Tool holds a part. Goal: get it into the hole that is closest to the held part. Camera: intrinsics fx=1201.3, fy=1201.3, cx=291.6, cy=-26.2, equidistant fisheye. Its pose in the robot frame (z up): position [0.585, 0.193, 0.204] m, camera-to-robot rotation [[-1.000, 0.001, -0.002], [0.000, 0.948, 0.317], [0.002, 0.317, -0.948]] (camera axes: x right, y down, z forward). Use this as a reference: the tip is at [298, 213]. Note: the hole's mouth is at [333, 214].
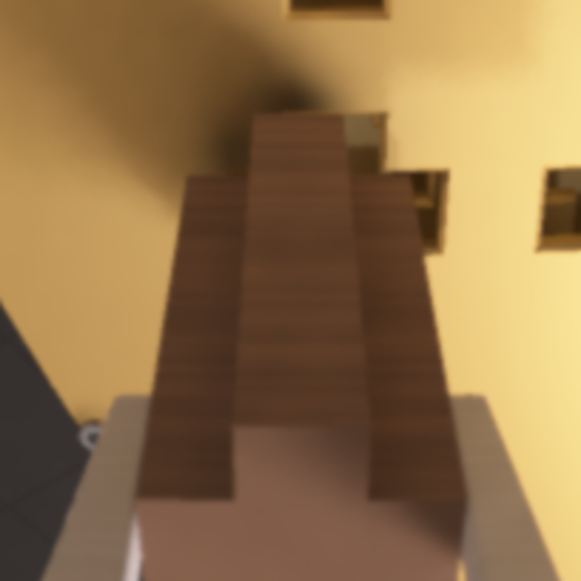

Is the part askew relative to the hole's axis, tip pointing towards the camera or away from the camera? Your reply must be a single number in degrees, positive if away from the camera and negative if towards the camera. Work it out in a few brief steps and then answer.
Tip at [298, 213]
50 mm back along its center line: [300, 421]
If it were straight, that would be at [301, 420]
The difference has a component of 1.5 px away from the camera
At about 6.35 px/mm, that's 1.5 / 6.35 = 0.2 mm
Its tail end leans asin(0.2 / 50) = 0° that way
So: 0

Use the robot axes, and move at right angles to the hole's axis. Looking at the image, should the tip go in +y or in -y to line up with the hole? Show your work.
Move right ≈ 5.6 mm, along [-1.00, -0.04, 0.00]
Move away from the camera ≈ 5.3 mm, along [-0.04, 1.00, 0.00]
y: 5.6 × -0.04 + 5.3 × 1.0 = 5.1 mm
So: +y

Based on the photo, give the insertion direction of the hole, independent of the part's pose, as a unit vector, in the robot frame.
[0.00, 0.00, -1.00]

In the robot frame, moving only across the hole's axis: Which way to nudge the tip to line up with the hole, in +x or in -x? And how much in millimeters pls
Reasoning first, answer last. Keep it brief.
Move right ≈ 5.6 mm, along [-1.00, -0.04, 0.00]
Move away from the camera ≈ 5.3 mm, along [-0.04, 1.00, 0.00]
x: 5.6 × -1.0 + 5.3 × -0.04 = -5.8 mm
So: -x, 5.8 mm

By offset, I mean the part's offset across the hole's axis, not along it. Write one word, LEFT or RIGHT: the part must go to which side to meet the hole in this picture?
RIGHT

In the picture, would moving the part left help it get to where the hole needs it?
No

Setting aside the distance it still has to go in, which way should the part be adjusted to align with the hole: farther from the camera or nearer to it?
Farther

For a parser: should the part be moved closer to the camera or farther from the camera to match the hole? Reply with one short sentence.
It should be moved farther from the camera.

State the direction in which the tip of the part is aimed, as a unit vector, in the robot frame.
[0.00, 0.00, -1.00]

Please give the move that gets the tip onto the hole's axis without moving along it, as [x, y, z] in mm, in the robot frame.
[-5.9, 5.0, 0.0]
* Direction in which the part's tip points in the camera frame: [0.00, -0.32, 0.95]
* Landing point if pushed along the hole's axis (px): [297, 187]
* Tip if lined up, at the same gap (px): [335, 240]
